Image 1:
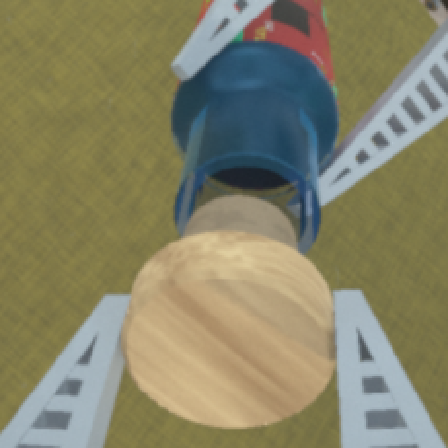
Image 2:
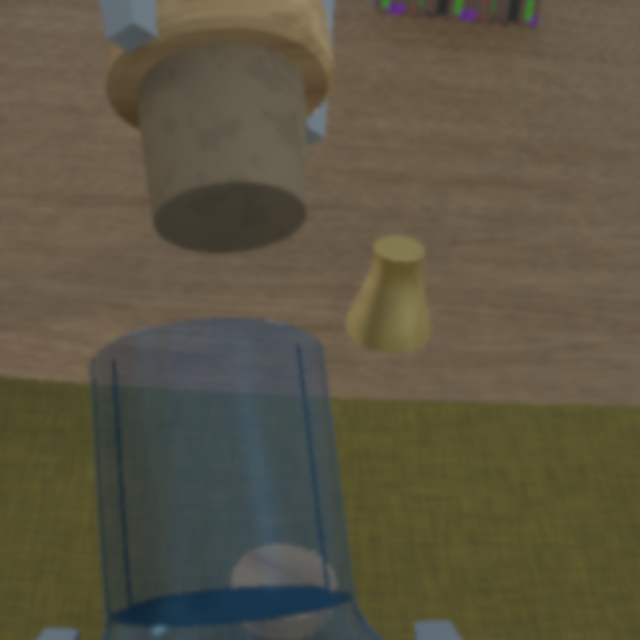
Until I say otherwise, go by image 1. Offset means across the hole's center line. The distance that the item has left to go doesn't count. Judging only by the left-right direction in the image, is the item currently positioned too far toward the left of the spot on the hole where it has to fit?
Yes
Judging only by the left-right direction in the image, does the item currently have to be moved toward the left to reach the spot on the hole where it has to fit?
No
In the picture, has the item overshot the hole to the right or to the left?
It has overshot to the left.
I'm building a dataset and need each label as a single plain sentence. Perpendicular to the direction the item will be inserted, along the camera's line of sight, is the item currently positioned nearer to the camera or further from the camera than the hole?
It is positioned nearer to the camera.
